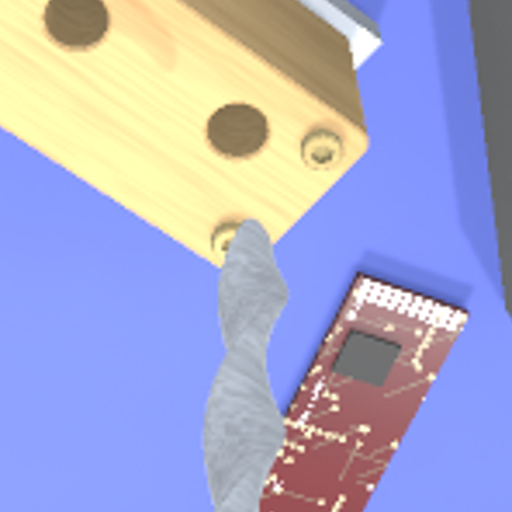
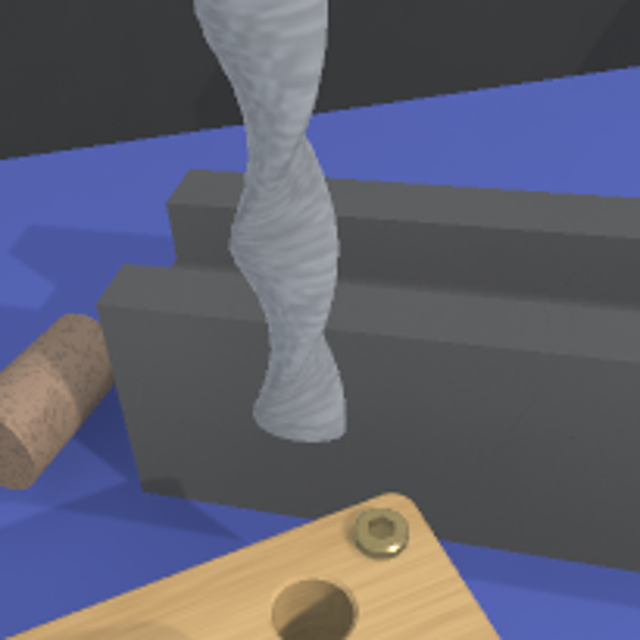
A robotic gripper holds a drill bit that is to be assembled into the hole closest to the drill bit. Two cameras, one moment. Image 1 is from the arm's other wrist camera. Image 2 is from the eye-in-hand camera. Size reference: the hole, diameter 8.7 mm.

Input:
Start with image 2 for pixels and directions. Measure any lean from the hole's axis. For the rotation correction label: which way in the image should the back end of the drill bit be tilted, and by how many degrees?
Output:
Right, 2°
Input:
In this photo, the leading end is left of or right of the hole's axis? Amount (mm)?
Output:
0.5 mm left
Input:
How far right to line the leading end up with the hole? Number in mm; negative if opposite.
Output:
0.5
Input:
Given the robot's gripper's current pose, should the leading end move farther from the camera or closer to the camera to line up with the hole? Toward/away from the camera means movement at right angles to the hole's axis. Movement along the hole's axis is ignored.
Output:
closer
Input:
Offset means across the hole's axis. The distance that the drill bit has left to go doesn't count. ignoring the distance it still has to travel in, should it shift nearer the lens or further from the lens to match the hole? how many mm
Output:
nearer the lens, 2.5 mm
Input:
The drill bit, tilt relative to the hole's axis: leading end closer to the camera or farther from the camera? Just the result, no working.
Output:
farther
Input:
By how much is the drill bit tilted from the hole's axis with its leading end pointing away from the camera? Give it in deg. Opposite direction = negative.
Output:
3
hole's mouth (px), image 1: [237, 131]
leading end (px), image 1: [256, 245]
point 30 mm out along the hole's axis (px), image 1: [240, 271]
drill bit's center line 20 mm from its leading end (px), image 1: [248, 365]
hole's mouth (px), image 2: [312, 611]
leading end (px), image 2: [300, 424]
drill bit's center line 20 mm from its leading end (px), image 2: [285, 264]
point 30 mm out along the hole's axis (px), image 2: [305, 425]
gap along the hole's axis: 27.3 mm
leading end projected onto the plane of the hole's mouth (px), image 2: [307, 591]
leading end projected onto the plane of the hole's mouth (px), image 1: [252, 121]
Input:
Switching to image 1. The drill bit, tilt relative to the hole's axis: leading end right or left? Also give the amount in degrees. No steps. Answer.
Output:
4° right
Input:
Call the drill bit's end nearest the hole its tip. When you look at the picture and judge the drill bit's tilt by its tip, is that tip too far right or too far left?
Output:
The tip is too far right.
